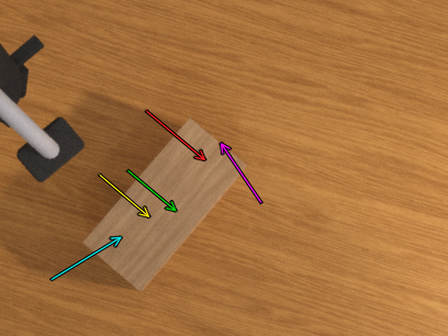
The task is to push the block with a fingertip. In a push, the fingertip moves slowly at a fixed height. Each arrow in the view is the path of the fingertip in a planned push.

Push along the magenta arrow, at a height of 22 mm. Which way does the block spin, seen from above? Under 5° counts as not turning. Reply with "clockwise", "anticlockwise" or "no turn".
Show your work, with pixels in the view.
The push goes from [261, 202] to [221, 143].
In the view, it goes mostly up.
The center of mass is at [165, 206].
The push's line passes right of the center of mass.
Pushing up, right of the center of mass, turns it counterclockwise.
Answer: anticlockwise
